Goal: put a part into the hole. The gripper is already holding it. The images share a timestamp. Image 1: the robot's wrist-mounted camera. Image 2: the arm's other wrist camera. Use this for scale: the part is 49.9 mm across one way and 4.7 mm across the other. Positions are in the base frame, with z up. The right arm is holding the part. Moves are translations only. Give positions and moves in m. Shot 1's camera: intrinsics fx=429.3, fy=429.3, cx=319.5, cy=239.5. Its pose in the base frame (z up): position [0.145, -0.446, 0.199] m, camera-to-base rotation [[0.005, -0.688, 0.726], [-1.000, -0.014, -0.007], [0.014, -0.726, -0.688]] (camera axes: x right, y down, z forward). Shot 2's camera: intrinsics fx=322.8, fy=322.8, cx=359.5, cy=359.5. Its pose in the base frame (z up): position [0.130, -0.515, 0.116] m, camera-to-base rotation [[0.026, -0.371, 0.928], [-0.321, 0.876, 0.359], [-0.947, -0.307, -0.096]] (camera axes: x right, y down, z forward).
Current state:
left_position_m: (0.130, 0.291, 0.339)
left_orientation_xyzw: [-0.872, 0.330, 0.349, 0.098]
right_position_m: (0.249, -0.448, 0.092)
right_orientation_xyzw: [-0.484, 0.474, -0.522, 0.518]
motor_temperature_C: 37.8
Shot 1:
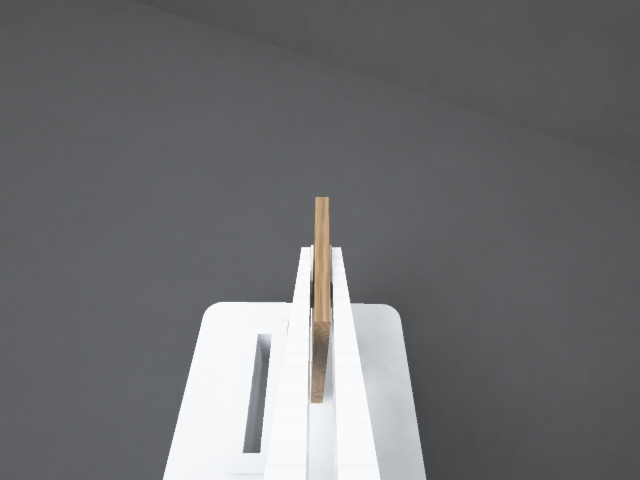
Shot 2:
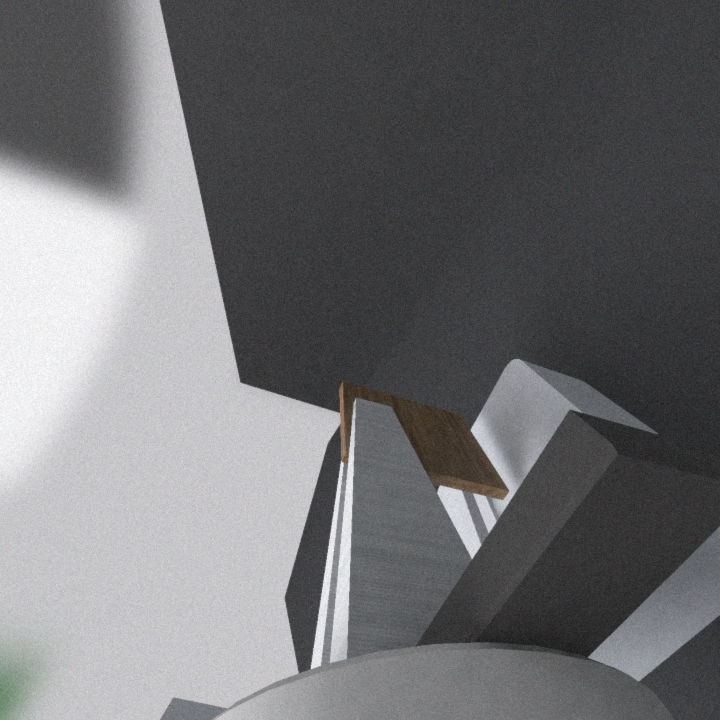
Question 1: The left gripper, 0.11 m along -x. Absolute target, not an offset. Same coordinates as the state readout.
(0.020, 0.291, 0.339)
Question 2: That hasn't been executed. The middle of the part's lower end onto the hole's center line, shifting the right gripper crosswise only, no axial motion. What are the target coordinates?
(0.233, -0.425, 0.092)
